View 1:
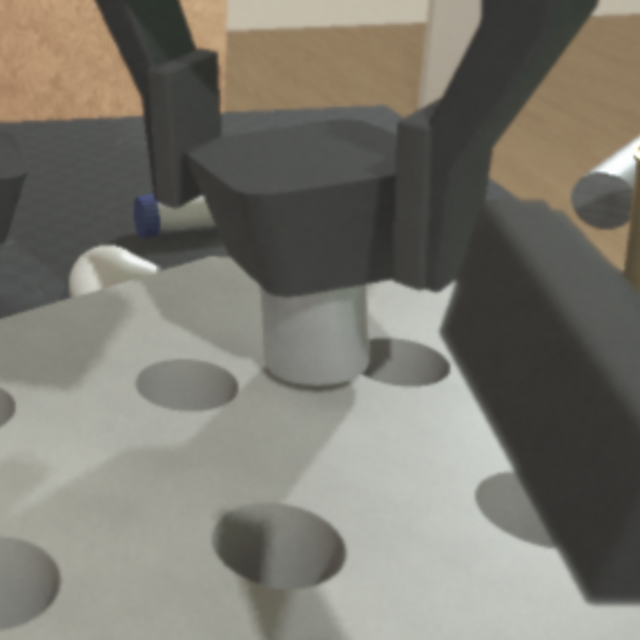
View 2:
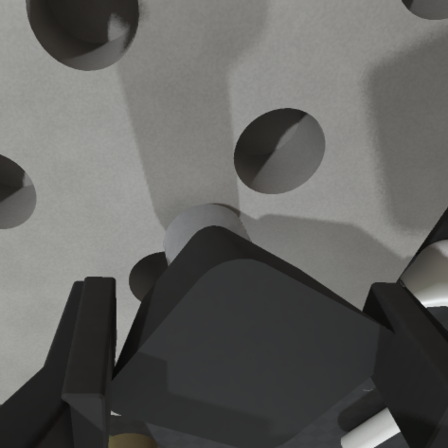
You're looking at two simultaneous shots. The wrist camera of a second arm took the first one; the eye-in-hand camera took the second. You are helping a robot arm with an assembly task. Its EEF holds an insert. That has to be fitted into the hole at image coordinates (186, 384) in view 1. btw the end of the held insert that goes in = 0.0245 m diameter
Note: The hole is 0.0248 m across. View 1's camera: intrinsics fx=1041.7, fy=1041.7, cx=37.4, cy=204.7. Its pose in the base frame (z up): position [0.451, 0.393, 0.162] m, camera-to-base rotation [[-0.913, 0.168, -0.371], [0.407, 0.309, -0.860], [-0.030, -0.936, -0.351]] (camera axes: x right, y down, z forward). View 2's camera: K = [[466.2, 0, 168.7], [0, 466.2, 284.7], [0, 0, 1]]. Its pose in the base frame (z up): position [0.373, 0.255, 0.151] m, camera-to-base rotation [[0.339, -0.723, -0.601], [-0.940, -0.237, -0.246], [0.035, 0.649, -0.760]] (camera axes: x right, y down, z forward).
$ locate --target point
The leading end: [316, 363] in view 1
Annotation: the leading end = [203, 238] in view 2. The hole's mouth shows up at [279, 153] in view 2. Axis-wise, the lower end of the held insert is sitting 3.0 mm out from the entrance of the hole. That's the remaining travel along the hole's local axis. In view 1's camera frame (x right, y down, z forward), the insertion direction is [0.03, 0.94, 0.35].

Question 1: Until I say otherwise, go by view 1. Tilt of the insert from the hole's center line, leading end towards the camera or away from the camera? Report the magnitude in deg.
towards, 3°
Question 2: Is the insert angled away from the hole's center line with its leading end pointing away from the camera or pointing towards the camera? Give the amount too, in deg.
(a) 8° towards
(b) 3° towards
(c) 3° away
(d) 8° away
b
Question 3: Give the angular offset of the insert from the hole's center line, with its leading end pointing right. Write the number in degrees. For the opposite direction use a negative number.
6
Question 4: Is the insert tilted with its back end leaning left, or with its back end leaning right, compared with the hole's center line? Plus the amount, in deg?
left, 6°
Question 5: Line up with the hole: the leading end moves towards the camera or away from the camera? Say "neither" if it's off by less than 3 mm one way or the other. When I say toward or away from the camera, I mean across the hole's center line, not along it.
towards
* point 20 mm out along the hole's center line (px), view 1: [188, 309]
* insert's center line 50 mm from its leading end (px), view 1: [306, 164]
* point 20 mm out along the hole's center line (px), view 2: [297, 190]
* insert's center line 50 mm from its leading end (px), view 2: [250, 364]
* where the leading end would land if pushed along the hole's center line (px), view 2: [202, 232]
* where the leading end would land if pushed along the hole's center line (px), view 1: [315, 374]
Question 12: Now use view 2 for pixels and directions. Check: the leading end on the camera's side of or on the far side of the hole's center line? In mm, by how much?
far side, 17.0 mm
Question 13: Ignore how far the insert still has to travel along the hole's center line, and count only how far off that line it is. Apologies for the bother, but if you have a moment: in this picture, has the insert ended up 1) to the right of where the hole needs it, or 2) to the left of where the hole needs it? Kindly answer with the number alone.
2
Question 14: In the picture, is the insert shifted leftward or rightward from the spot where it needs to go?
It's shifted leftward.
